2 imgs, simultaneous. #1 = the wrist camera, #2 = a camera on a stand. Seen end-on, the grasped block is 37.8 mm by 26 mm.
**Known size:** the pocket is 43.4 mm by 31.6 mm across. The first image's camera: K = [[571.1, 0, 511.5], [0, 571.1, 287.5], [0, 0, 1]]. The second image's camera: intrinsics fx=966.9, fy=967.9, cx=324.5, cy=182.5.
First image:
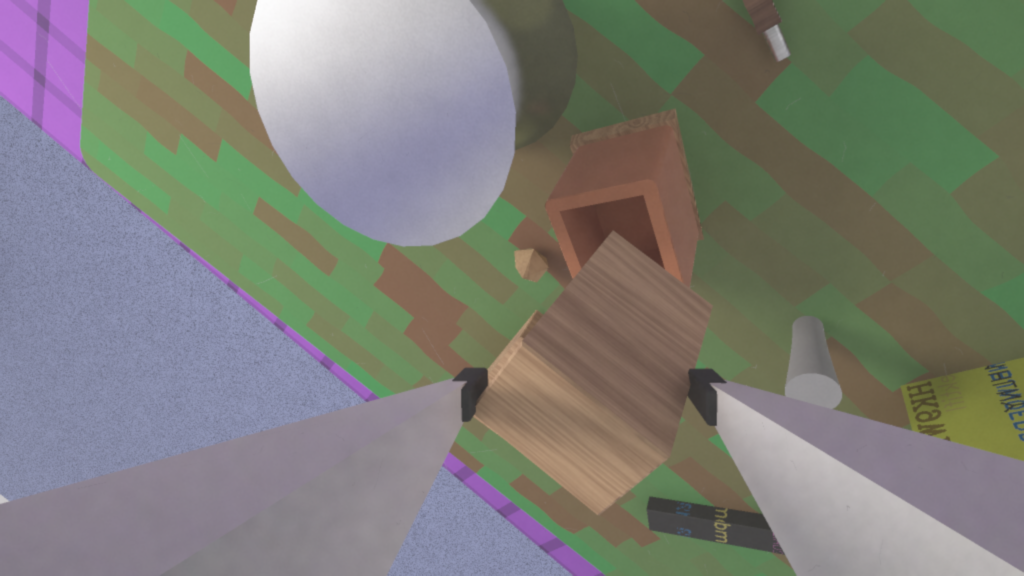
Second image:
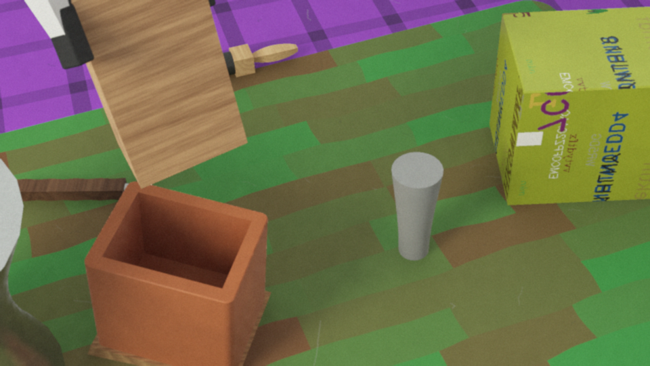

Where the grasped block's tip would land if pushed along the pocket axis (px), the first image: (652, 241)
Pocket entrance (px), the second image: (178, 238)

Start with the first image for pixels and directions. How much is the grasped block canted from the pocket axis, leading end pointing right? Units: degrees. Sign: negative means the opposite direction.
7

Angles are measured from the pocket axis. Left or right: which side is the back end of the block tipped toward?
Left

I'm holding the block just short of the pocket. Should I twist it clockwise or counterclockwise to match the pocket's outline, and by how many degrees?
Clockwise, 41 degrees.
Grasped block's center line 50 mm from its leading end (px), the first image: (591, 379)
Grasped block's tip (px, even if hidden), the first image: (637, 295)

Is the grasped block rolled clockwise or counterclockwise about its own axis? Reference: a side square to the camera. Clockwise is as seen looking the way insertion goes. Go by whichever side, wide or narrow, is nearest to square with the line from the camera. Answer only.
Clockwise
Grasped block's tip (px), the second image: (182, 144)
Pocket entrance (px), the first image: (616, 253)
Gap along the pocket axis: 32.0 mm
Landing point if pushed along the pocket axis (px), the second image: (185, 208)
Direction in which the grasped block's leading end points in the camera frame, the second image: [0.15, 0.71, 0.69]

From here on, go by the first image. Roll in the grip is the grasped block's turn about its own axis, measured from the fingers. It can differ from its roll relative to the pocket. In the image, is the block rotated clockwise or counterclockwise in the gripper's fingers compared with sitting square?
clockwise

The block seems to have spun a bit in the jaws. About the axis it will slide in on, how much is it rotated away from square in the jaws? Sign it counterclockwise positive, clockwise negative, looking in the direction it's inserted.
-35°
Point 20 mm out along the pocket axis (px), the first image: (605, 285)

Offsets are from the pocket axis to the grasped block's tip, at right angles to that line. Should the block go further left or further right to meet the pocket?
left
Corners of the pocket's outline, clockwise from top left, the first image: (559, 211), (643, 194), (672, 294), (594, 303)
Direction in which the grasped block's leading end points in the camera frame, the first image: [0.41, -0.40, 0.82]

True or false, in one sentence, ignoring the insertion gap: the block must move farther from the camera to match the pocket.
True, it must move farther from the camera.

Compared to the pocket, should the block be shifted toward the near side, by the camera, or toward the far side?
Toward the far side, 9.2 mm.

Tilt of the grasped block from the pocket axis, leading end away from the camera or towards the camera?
Away

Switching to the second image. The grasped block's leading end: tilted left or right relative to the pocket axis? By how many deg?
Right, 12 deg

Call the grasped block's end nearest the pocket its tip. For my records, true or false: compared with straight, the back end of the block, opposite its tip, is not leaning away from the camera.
False
